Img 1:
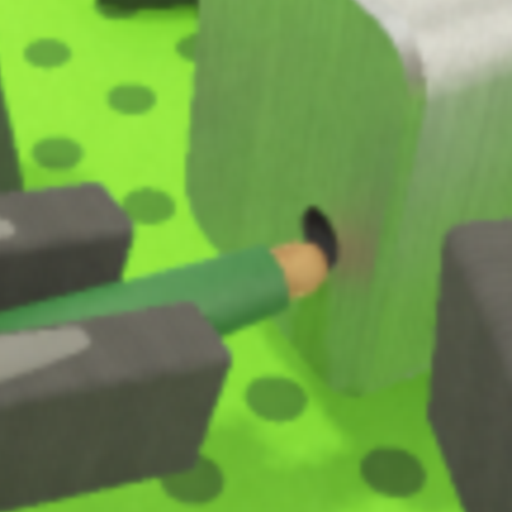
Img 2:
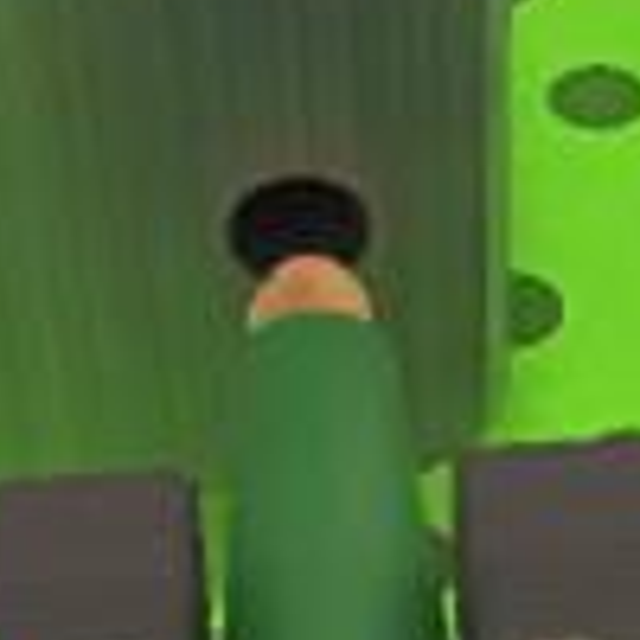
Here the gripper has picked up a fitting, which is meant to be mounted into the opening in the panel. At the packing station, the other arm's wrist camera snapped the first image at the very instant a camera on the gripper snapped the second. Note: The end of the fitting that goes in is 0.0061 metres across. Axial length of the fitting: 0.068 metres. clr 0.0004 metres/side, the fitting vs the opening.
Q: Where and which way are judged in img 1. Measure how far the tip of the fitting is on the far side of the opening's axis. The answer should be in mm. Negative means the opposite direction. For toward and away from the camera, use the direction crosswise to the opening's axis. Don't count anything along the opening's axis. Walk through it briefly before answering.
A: Img 1: tip at [316, 262], opening at [319, 237]
Img 2: tip at [309, 283], opening at [299, 232]
Let g be the gap along the axis, d the offset away from img 1's camera, and s the offset downward in img 1
s ≈ 2.6 mm
In img 1 it looks 1.3 mm out along the axis: 0.88 g + 0.47 d = 1.3
In img 2 it looks 0.4 mm across the axis (right is positive): -0.64 d + 0.77 s = 0.4
Solving: g = 0.1 mm, d = 2.5 mm
=> 2.5
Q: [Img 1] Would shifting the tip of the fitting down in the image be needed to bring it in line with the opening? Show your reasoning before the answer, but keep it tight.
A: Tip at [316, 262], opening at [319, 237]
Gap along the axis ≈ 0.1 mm
Pushed straight in, it lands at [317, 262]
Its miss has a component of 22.4 px down in the image
Scale that way ≈ 8.74 px/mm
Offset = 22.4 / 8.74 = 2.6 mm
=> no
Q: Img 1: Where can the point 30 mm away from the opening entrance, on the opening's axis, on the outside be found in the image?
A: [87, 317]
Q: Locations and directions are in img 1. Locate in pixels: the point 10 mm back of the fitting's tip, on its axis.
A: [242, 288]
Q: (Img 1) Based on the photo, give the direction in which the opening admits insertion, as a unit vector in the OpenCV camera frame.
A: [0.91, -0.28, 0.30]
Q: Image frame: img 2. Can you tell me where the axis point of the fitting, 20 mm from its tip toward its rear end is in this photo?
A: [329, 567]
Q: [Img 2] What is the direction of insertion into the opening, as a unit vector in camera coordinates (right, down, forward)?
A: [-0.03, -0.70, 0.72]
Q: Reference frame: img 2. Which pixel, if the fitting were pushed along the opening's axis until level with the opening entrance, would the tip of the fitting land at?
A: [309, 282]
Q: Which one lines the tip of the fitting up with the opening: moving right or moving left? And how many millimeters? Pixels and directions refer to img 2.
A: left, 0.3 mm
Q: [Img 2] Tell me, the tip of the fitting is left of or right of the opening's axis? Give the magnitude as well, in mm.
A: right, 0.3 mm
